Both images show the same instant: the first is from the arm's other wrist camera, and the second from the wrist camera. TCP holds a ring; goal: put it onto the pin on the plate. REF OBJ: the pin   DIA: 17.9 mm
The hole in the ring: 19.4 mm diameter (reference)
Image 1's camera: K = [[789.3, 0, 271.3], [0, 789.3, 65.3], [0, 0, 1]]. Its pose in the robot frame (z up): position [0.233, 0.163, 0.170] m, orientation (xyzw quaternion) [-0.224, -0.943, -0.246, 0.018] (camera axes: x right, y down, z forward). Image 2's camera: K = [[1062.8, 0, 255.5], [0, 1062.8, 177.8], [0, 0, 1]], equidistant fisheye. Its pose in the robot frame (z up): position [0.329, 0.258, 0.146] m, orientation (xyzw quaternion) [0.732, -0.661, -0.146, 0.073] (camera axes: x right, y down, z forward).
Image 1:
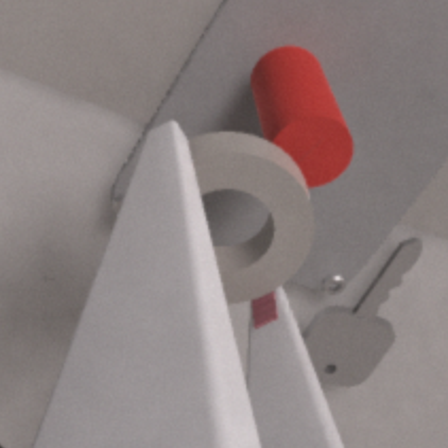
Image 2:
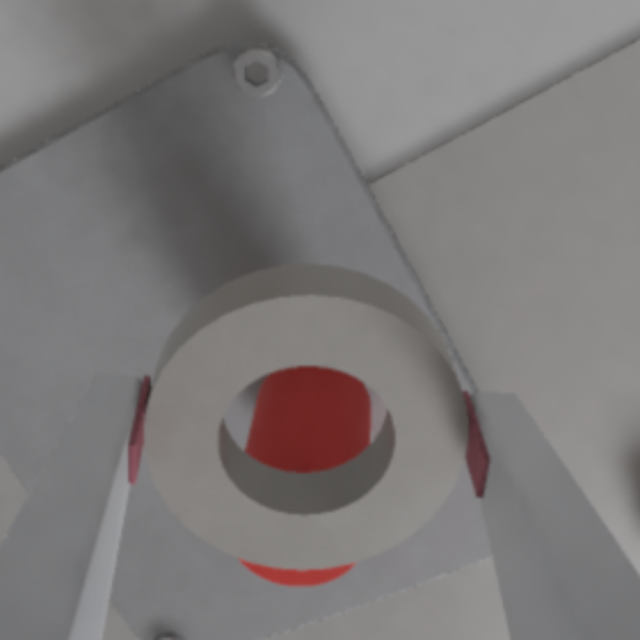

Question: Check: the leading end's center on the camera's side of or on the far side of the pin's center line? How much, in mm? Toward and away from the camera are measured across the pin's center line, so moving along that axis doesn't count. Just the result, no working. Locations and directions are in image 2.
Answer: 21.3 mm to the camera's side

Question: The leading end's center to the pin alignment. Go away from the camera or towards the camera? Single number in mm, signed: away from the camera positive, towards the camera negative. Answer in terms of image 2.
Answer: 21.3

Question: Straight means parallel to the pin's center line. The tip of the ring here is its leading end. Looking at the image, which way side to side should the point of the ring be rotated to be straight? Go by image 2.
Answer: Right
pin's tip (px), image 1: (312, 152)
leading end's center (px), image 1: (224, 207)
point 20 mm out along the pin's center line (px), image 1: (332, 212)
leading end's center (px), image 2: (304, 403)
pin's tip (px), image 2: (296, 533)
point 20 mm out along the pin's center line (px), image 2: (281, 636)
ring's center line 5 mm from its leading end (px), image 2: (305, 426)
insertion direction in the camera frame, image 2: [0.12, -0.30, 0.95]
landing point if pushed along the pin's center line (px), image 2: (306, 391)
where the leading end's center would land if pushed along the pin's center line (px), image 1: (222, 198)

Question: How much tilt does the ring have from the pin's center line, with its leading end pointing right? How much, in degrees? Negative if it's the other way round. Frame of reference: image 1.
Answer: 2
